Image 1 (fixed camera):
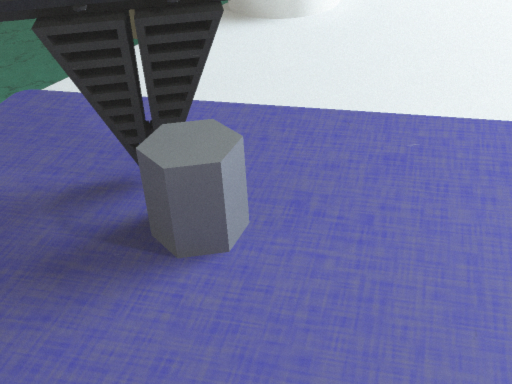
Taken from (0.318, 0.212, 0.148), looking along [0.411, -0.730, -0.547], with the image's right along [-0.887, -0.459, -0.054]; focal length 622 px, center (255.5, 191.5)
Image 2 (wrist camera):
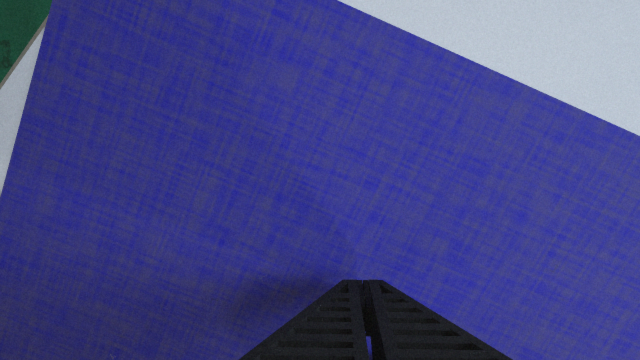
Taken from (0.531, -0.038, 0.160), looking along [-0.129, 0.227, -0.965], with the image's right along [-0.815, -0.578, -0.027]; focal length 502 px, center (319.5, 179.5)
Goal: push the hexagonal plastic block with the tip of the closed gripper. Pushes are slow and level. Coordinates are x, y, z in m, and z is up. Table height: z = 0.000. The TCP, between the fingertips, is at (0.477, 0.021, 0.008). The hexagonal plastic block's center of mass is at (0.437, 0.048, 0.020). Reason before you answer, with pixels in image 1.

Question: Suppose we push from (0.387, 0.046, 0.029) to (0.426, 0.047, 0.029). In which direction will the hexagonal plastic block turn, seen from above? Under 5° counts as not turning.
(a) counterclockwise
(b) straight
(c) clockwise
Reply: Center of mass: (195, 187)
Path: (319, 193) to (220, 172)
Looking along the push, its line passes 0.001 m right of the center of mass.
That leaves almost no lever to turn it.
Answer: b
